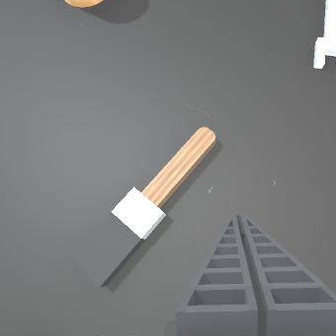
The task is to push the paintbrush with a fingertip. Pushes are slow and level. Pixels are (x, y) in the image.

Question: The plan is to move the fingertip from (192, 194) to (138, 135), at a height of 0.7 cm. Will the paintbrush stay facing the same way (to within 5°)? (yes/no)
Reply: no
